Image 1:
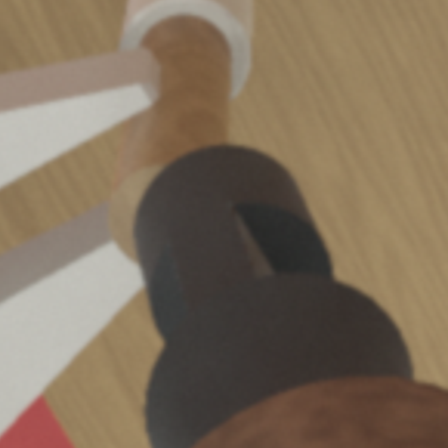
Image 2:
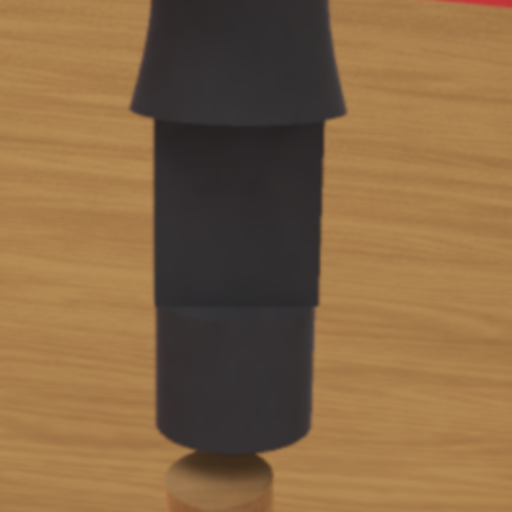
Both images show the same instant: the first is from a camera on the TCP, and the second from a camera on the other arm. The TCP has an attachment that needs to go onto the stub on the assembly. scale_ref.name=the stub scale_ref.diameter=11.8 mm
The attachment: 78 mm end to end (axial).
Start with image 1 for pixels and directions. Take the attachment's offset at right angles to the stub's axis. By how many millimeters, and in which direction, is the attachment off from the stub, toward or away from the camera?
1.3 mm toward the camera

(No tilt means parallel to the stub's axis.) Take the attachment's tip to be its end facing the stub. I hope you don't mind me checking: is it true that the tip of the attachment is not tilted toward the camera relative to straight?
Yes

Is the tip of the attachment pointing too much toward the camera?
No

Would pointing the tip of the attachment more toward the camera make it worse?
No

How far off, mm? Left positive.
-5.4 mm

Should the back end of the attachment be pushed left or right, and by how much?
Left, 9°

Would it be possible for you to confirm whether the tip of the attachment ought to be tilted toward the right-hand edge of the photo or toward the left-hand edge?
It ought to be tilted toward the right-hand edge.

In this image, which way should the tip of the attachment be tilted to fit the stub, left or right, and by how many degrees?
Right, 9 degrees
